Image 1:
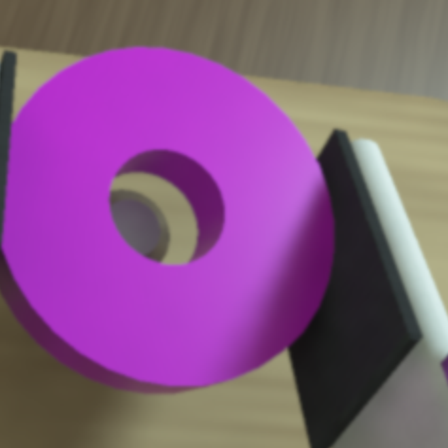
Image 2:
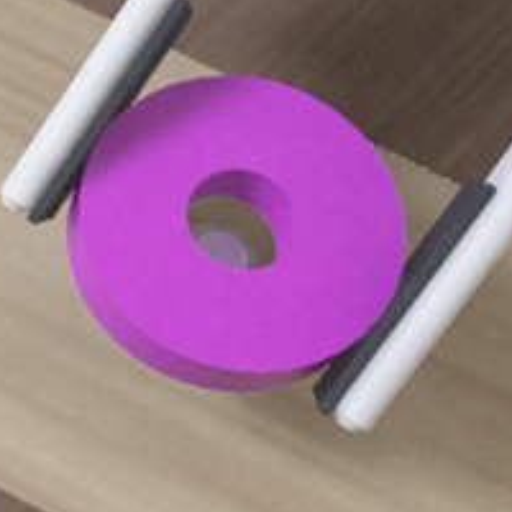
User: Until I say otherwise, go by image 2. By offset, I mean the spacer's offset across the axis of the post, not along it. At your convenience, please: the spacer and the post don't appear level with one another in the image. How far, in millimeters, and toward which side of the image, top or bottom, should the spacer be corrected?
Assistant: Toward the bottom, 0.7 mm
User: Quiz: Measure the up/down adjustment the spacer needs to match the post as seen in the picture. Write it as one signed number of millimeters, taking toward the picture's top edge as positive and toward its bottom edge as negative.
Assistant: -0.7 mm
